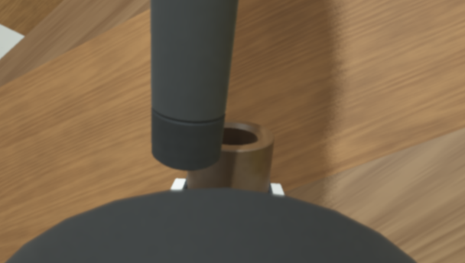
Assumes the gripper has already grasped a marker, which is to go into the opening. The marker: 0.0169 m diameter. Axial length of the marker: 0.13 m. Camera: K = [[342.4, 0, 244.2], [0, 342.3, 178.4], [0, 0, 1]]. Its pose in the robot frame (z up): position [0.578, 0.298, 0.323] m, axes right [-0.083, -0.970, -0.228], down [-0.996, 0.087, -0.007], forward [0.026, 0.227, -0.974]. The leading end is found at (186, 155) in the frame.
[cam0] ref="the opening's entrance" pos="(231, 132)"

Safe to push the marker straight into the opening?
Not yet. Tilt the marker's tail end 4 degrees to the left and 5 degrees further from the camera, pivoting on its leading end. Move the marker 12 mm to the right and 24 mm further from the camera. Then push it straight in.
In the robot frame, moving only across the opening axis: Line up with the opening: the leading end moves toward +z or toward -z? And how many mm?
-z, 24 mm
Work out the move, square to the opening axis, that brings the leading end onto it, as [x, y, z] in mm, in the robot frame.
[10.5, -6.0, -23.6]
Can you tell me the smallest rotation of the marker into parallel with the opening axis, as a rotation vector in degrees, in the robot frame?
[-1, 4, 5]
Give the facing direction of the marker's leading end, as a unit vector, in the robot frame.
[-0.81, 0.33, -0.49]
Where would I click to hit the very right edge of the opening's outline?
(258, 133)
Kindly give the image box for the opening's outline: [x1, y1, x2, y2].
[203, 123, 258, 143]
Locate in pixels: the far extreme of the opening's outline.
(229, 123)
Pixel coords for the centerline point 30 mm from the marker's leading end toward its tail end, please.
(193, 25)
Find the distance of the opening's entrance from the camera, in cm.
10.9 cm
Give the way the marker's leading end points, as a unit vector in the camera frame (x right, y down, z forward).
[-0.14, 0.83, 0.53]
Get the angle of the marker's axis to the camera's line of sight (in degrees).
61 degrees
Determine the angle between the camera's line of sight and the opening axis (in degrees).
70 degrees
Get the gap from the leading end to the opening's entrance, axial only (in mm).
3 mm
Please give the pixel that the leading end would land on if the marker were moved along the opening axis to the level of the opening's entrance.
(186, 164)
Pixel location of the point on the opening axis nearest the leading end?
(231, 125)
